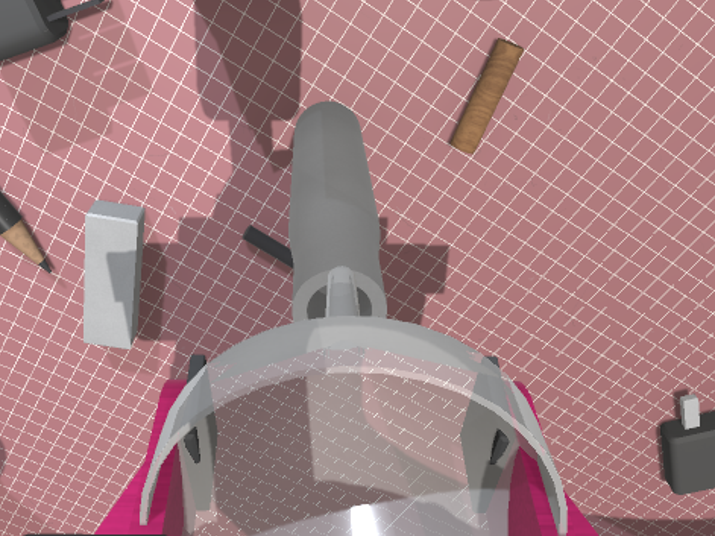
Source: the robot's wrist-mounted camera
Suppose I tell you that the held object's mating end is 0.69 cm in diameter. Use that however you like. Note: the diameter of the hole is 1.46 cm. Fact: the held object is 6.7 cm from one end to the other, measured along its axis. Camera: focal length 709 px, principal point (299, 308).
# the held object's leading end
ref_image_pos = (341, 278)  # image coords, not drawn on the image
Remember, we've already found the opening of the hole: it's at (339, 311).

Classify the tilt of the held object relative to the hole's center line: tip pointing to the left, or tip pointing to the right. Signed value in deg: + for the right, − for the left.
1
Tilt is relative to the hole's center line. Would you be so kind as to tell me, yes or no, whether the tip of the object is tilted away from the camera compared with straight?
Yes
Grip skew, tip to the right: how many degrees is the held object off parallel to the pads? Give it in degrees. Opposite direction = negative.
1
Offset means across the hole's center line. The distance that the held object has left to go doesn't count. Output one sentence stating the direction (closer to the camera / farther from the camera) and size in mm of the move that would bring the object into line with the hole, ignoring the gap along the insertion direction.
Move it 14 mm farther from the camera.
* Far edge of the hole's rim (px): (341, 338)
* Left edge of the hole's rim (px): (306, 313)
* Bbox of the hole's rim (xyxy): [306, 282, 372, 338]
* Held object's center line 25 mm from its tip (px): (343, 346)
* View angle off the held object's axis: 27°
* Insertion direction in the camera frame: [0.01, -0.52, 0.85]
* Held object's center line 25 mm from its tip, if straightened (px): (347, 349)
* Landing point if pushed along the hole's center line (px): (339, 254)
